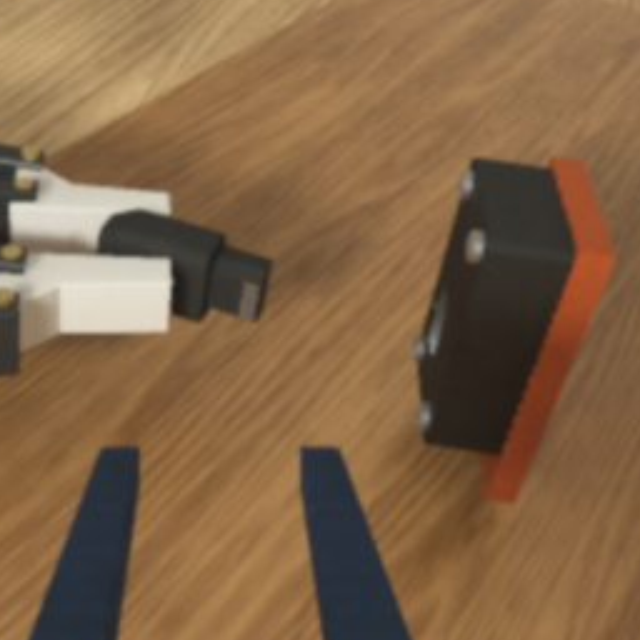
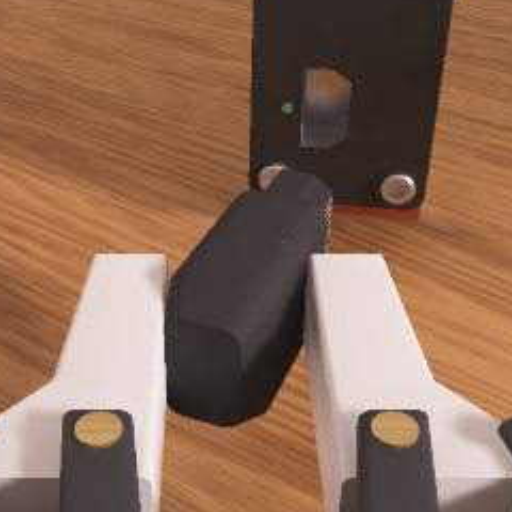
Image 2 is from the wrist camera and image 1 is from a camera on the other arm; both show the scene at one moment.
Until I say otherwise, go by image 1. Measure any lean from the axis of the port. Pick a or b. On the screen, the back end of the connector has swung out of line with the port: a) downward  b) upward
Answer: b

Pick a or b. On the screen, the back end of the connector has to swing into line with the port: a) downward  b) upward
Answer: a

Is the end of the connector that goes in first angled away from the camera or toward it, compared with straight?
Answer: toward

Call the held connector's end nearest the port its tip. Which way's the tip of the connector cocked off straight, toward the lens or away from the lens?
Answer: Toward

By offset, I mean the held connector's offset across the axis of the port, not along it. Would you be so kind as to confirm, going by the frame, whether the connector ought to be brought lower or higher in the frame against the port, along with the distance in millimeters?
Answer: Lower, 0.8 mm
